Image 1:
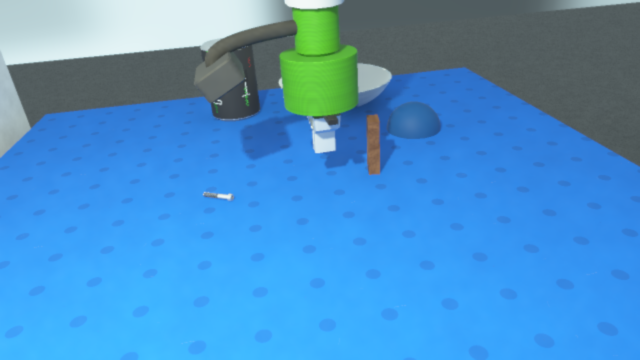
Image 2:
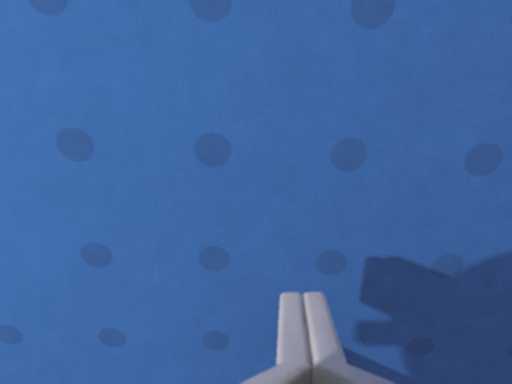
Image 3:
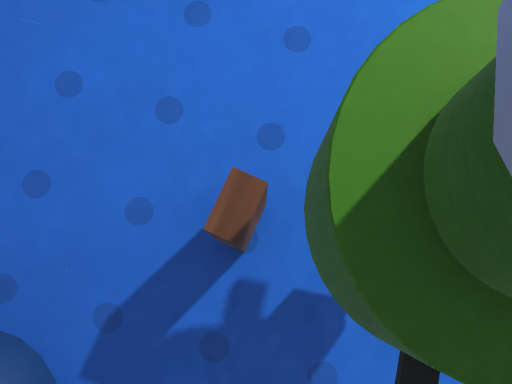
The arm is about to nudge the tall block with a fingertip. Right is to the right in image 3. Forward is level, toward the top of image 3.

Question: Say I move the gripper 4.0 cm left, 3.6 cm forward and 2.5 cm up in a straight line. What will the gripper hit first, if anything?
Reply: Nothing
